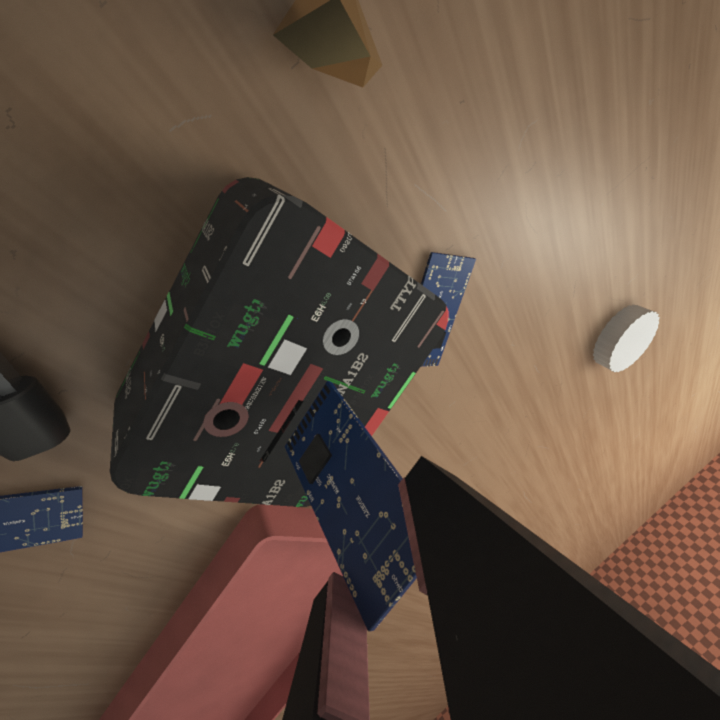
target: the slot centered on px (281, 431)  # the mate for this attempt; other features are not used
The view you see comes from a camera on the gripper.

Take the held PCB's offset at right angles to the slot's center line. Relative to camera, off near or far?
Near
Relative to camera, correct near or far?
Far
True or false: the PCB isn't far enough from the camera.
True
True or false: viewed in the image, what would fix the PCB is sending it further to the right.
False
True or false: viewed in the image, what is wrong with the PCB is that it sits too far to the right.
True
